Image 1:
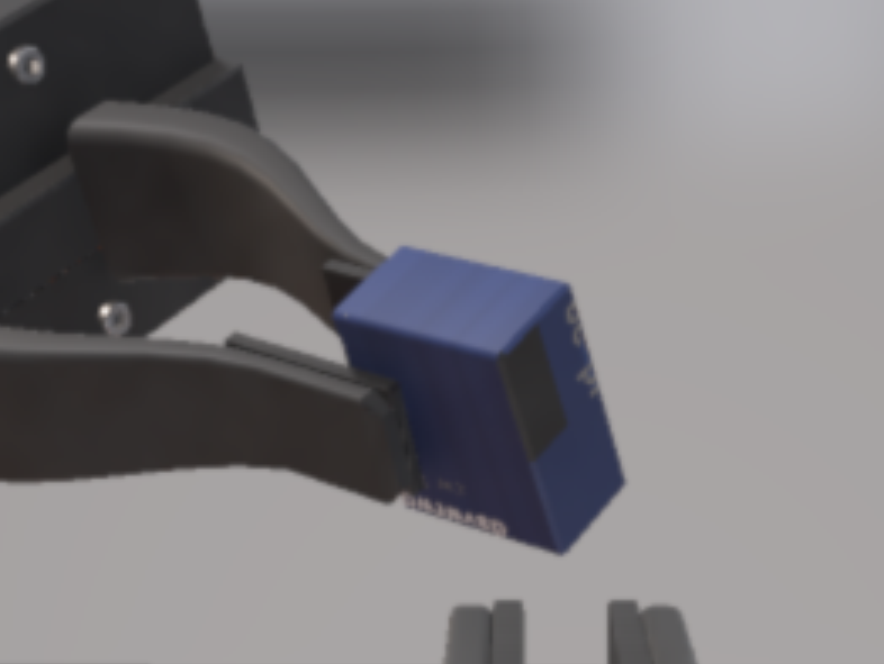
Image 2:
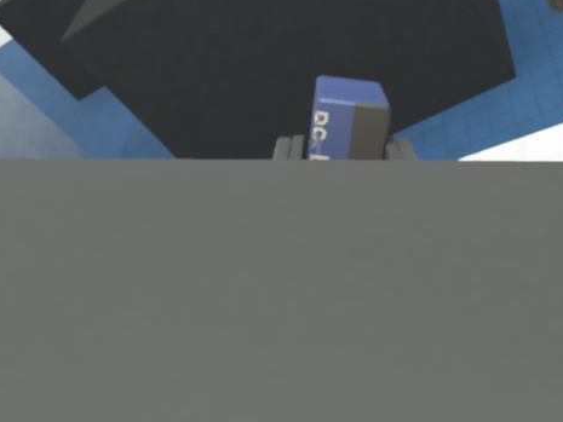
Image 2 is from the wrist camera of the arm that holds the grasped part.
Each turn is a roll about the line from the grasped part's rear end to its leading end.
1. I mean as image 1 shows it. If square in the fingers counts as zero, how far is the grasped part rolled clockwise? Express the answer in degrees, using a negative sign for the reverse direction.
-7
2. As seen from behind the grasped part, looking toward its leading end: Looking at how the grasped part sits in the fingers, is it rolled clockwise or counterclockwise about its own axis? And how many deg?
Clockwise, 7°
